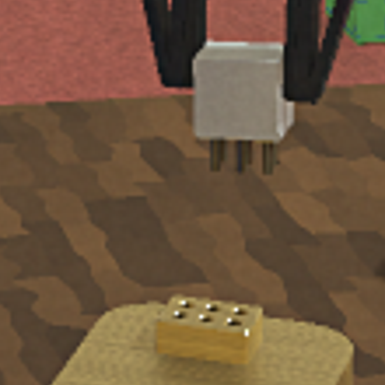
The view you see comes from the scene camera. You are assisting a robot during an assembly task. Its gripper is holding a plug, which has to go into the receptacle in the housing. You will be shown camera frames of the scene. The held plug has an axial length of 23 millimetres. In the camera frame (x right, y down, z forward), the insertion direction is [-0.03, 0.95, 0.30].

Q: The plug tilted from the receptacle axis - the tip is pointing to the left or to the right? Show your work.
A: Tip at (244, 166)
20 mm back along its center line: (242, 66)
If it were straight, that would be at (249, 67)
The difference has a component of 6.7 px to the left
At about 5.32 px/mm, that's 6.7 / 5.32 = 1.3 mm
Its tail end leans asin(1.3 / 20) = 4° that way, so its tip points to the right
Answer: right

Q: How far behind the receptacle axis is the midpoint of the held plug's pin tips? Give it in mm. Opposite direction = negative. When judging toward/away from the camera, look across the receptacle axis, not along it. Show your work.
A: Tip at (244, 166), receptacle at (210, 312)
Gap along the axis ≈ 17.4 mm
Pushed straight in, it lands at (241, 252)
Its miss has a component of 62.2 px away from the viewer
Scale that way ≈ 2.05 px/mm
Offset = 62.2 / 2.05 = 30.3 mm
Answer: 30.3

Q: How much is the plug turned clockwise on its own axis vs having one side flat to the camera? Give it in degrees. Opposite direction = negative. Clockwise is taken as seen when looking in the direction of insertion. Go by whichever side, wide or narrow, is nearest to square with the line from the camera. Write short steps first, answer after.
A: Across its tip, its midline runs from (215, 165) to (274, 168)
Square to the camera, that would run from (214, 167) to (275, 166)
So it's rolled about 14° clockwise
Answer: 14

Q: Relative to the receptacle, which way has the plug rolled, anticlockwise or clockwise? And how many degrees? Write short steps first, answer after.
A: Across its tip, its midline runs from (215, 165) to (274, 168)
Matched to the receptacle, that would run from (215, 165) to (274, 168)
So it's rolled about 0°
Answer: 0°

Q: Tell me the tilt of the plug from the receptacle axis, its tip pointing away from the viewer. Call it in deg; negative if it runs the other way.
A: -1

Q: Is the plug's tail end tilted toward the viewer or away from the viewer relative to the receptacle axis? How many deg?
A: away, 1°
